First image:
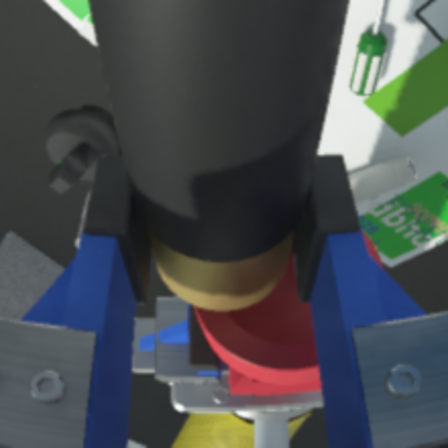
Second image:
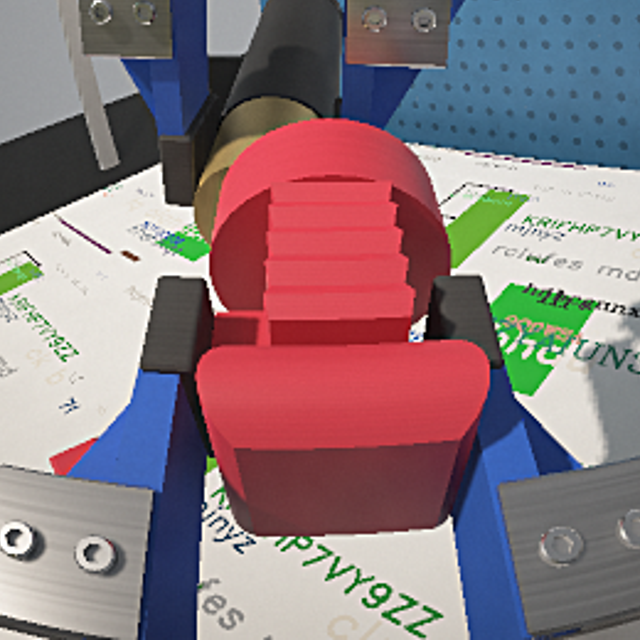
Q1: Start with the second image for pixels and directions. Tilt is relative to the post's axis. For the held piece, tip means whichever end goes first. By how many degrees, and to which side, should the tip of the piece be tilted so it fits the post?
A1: 4° to the right
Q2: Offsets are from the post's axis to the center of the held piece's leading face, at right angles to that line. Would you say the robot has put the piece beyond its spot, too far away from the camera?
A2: No
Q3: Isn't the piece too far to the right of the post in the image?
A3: Yes
